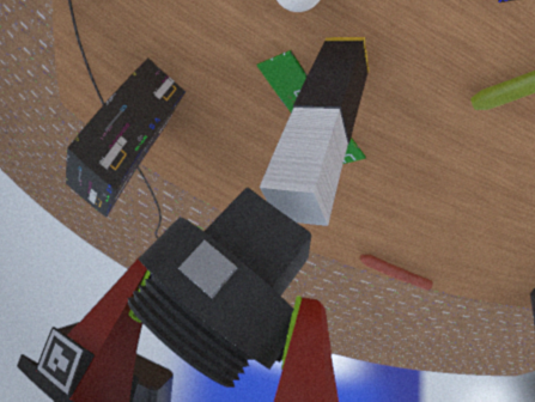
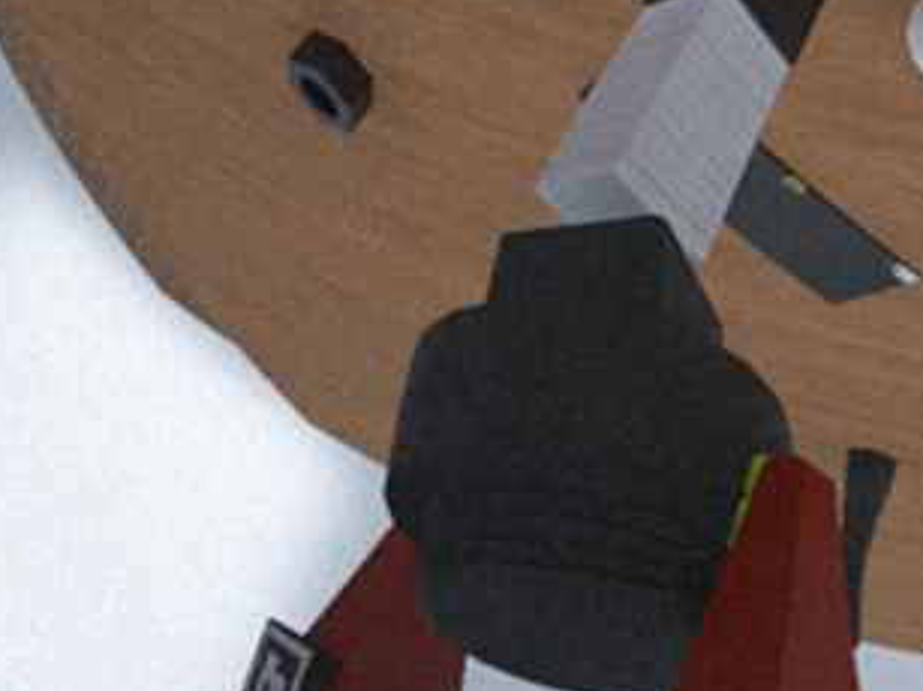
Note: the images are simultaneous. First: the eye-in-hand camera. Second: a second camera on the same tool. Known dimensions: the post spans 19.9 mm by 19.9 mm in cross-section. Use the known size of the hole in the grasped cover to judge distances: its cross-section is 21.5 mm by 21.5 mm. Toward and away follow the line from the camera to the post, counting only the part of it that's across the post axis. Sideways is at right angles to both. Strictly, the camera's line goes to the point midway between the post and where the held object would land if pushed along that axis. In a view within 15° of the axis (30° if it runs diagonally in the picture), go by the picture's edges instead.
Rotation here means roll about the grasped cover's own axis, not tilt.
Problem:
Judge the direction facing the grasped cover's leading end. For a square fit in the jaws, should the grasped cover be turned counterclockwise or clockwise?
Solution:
Clockwise
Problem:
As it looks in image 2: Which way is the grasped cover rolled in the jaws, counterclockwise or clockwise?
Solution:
Clockwise
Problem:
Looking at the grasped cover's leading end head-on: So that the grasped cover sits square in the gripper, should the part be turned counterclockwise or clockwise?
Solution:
Clockwise
